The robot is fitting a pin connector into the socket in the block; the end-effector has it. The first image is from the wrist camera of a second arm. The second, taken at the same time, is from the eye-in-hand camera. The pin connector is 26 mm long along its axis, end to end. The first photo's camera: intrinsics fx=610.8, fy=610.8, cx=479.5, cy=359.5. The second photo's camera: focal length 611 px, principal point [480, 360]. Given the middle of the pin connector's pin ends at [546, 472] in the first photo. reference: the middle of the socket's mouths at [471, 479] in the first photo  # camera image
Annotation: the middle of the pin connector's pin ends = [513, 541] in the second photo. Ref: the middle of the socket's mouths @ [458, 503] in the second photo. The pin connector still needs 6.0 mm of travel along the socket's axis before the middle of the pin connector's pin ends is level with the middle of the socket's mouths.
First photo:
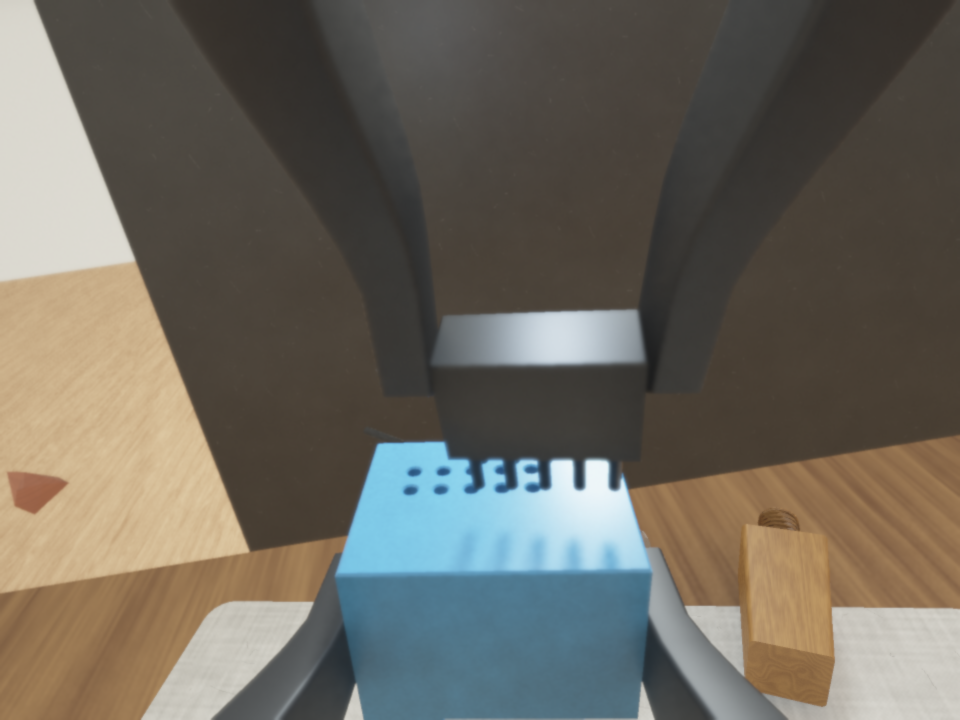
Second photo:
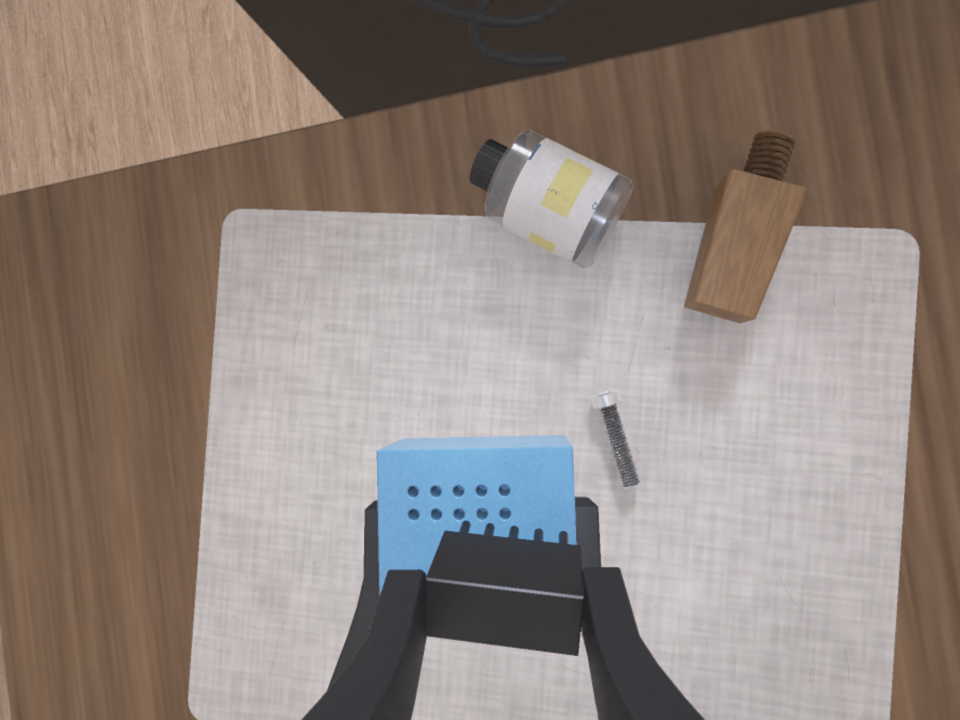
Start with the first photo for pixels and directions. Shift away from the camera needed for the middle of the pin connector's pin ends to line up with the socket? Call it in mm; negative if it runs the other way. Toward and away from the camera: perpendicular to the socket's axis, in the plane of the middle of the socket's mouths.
6.9

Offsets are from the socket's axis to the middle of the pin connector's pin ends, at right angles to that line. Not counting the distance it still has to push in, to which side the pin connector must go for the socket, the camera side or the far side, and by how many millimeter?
To the far side, 6.9 mm.

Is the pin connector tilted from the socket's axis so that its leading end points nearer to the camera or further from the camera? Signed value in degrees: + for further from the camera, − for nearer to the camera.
13.6

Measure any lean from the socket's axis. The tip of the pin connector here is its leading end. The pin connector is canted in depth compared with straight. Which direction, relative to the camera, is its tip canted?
Away from the camera

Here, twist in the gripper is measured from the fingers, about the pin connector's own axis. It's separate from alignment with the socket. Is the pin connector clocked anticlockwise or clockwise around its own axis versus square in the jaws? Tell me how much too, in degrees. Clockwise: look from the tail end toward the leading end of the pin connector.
clockwise, 5.3 deg

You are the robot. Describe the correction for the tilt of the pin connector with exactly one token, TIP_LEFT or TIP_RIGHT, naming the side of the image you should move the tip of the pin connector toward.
TIP_LEFT

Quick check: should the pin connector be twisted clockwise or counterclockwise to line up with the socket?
counterclockwise

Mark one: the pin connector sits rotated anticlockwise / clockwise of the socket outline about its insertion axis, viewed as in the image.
clockwise
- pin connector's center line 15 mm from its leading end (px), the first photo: [541, 401]
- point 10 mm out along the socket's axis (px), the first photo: [468, 428]
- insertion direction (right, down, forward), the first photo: [0.05, 0.90, 0.43]
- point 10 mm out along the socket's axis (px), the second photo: [453, 512]
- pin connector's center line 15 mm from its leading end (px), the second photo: [507, 580]
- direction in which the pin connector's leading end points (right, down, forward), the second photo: [0.13, -0.20, 0.97]
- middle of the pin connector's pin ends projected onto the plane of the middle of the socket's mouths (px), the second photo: [514, 534]
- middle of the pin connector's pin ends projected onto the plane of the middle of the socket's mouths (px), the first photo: [546, 503]

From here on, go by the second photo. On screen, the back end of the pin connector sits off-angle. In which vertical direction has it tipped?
Down

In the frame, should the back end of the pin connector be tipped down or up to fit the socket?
up
